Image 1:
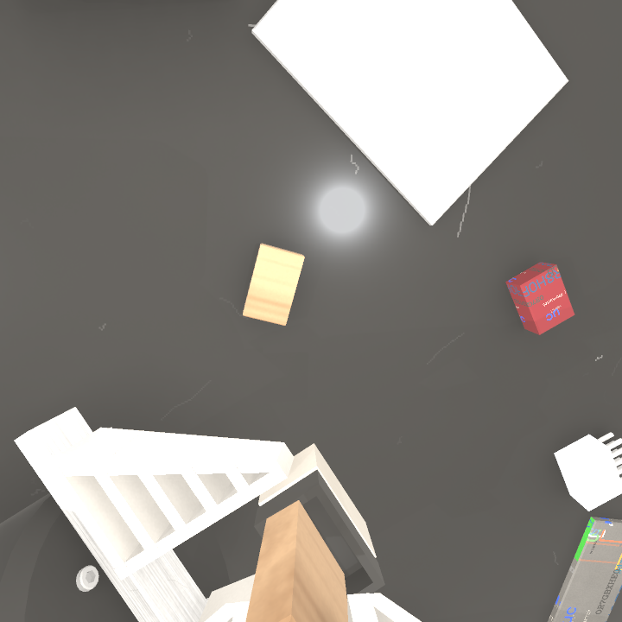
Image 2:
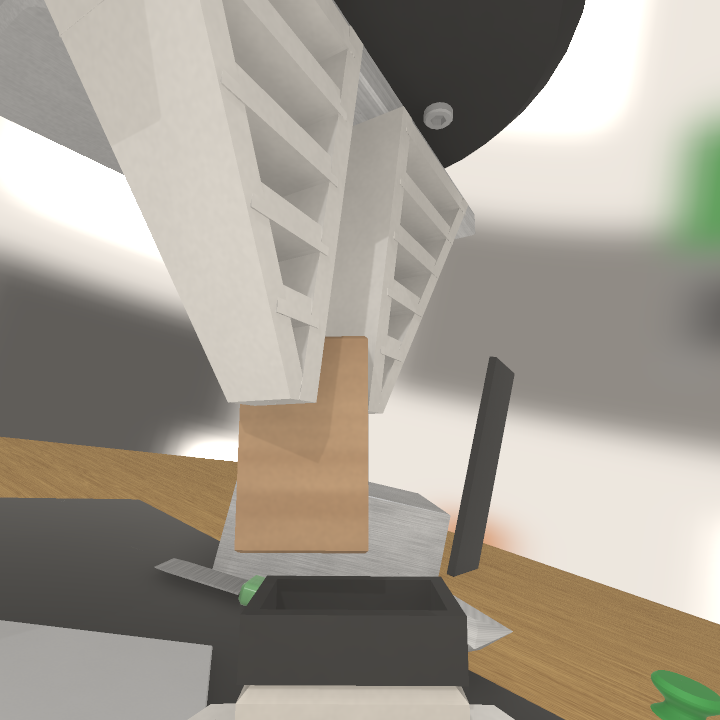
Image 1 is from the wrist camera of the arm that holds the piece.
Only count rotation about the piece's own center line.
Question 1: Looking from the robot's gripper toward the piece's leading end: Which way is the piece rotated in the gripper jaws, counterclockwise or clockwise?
Counterclockwise
